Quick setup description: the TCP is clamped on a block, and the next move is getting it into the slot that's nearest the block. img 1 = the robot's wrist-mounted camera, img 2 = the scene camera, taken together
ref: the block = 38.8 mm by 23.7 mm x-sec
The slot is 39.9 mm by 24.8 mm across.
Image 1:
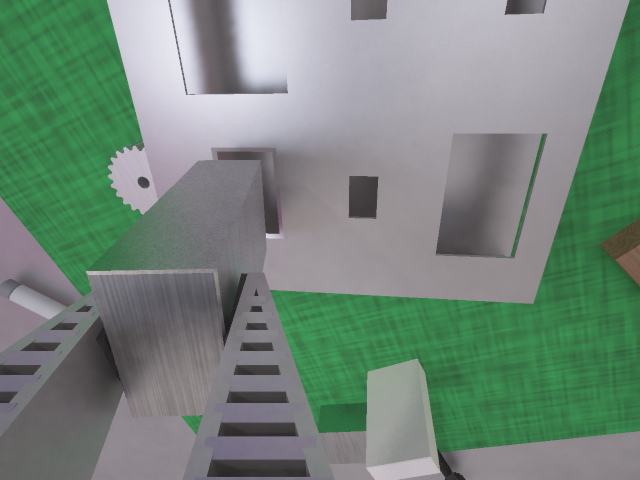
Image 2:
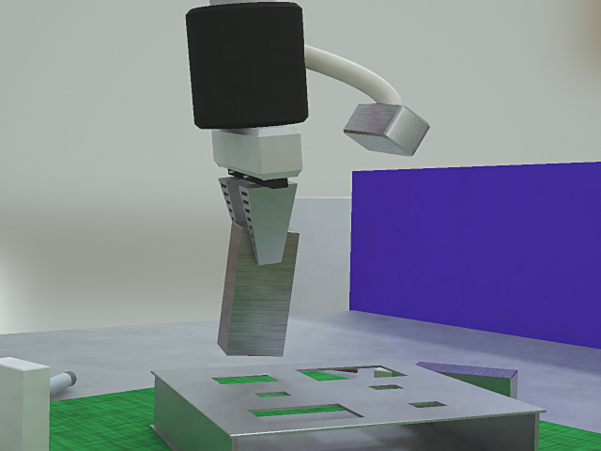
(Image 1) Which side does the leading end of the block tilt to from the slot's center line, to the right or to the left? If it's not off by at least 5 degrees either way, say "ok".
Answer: left
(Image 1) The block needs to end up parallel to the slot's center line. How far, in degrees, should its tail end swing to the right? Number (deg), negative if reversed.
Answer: -9.5
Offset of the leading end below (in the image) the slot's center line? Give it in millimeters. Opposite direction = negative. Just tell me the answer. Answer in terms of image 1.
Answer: -2.6
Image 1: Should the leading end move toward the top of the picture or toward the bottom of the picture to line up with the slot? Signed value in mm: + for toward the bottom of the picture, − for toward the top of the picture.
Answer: 2.6
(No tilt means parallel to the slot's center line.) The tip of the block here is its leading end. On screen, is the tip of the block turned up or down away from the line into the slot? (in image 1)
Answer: down
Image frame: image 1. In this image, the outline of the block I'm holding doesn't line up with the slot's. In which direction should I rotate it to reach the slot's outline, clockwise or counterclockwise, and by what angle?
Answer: Counterclockwise, 1.7°.
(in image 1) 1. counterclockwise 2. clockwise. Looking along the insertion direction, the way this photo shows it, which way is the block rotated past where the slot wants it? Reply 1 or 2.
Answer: 2
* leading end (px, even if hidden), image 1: (234, 206)
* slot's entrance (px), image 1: (249, 195)
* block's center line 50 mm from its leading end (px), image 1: (206, 269)
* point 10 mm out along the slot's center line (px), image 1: (242, 204)
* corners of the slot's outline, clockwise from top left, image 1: (215, 152), (271, 152), (279, 234), (229, 233)
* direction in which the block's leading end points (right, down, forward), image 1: [-0.04, -0.44, 0.90]
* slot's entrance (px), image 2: (245, 378)
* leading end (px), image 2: (249, 350)
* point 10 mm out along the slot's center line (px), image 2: (245, 363)
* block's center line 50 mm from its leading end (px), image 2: (259, 277)
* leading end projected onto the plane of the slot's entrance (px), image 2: (249, 378)
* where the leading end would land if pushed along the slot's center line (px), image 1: (248, 190)
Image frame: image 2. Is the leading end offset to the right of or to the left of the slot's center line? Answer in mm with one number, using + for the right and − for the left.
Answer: 2.4
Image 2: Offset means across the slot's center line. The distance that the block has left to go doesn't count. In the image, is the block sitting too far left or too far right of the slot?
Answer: Right
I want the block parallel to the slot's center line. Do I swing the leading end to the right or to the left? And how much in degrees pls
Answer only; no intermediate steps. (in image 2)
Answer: right, 5.9 degrees
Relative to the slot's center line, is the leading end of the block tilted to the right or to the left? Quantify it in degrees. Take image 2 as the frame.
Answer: left, 5.9 degrees
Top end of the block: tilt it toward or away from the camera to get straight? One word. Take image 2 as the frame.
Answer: away
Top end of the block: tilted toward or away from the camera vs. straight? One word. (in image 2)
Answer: toward
